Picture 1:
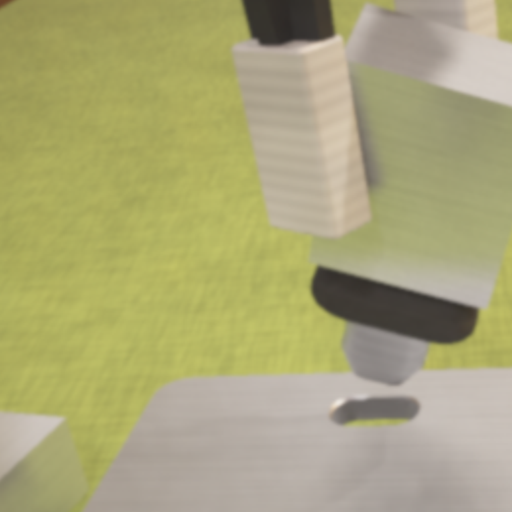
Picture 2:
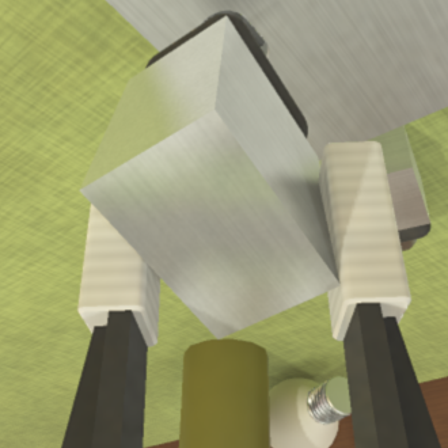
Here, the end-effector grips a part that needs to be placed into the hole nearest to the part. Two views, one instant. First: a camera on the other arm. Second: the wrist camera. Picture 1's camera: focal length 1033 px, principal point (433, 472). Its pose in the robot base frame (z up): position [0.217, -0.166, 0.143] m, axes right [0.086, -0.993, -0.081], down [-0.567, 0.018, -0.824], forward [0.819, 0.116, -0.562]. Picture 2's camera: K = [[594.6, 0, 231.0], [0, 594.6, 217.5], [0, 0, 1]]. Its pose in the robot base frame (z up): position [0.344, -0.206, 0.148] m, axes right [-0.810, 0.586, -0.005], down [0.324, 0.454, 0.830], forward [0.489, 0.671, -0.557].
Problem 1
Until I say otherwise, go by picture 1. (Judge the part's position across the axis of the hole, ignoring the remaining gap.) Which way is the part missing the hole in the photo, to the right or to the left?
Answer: It's missing it to the right.
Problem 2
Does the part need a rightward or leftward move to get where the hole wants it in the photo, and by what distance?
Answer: Leftward, 1.9 mm
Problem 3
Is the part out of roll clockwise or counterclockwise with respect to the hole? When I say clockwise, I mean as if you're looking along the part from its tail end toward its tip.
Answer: clockwise
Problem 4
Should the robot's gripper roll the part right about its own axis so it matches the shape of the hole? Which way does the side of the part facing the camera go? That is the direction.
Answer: yes
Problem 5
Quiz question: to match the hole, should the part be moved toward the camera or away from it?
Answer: Away from it
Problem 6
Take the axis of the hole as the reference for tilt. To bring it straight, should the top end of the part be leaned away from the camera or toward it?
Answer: Lean it 15 degrees away from the camera.
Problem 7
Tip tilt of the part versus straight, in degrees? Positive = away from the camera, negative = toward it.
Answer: +15°
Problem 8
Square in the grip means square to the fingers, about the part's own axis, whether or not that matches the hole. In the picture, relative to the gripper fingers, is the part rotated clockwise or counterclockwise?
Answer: It's rotated counterclockwise.
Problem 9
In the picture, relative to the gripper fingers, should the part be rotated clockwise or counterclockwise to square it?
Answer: It should be rotated clockwise.
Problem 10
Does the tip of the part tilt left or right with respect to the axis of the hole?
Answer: left
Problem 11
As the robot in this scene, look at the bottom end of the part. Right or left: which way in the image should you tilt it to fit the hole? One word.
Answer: right
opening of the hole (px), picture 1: (374, 410)
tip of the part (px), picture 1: (378, 371)
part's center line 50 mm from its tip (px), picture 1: (431, 152)
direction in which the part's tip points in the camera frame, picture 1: [-0.21, 0.67, 0.71]
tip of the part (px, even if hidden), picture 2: (231, 63)
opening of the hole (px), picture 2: (234, 42)
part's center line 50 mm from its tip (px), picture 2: (222, 176)
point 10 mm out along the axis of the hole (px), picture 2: (234, 71)
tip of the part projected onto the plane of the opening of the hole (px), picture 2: (231, 35)
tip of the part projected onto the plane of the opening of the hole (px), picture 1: (384, 411)
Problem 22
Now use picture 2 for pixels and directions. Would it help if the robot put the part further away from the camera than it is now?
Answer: Yes
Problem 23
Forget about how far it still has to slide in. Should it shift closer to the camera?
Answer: No
